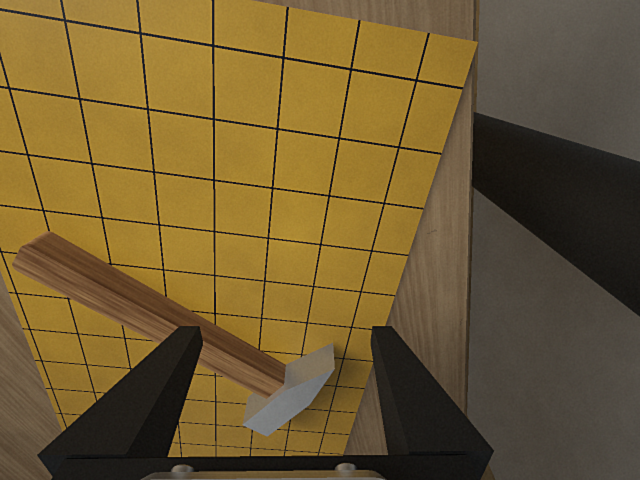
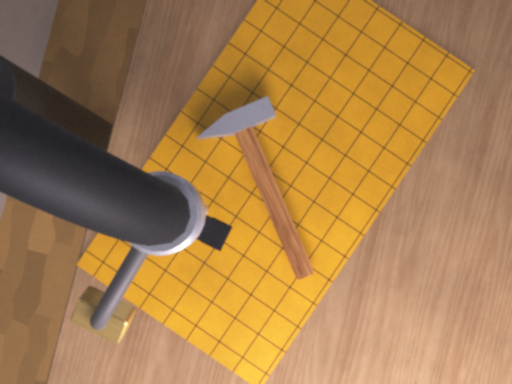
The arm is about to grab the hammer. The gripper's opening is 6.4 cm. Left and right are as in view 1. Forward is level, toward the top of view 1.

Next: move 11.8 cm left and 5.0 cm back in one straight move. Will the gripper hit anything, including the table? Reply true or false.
false

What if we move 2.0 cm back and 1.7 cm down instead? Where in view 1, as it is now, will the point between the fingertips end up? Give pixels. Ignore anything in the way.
(291, 338)

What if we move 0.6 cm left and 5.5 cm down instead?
(284, 257)

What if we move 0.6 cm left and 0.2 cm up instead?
(269, 337)

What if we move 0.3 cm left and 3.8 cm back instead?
(285, 398)
